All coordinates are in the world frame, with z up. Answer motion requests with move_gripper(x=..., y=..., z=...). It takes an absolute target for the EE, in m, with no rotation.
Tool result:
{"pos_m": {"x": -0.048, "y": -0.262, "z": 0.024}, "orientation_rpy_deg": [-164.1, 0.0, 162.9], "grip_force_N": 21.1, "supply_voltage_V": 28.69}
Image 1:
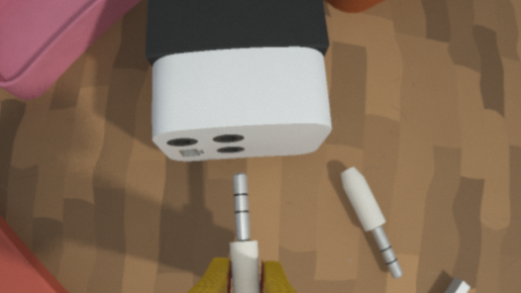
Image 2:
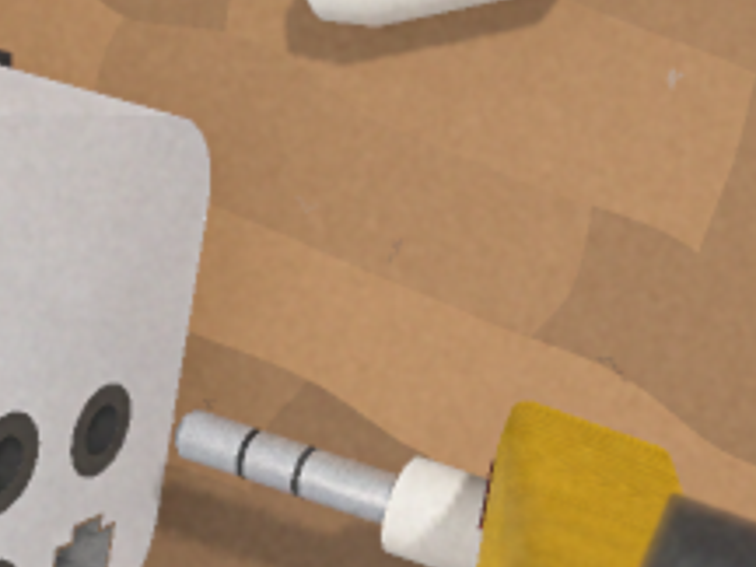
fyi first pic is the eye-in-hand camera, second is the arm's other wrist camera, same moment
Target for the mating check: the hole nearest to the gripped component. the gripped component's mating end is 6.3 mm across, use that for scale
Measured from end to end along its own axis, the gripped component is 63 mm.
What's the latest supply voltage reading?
28.69 V
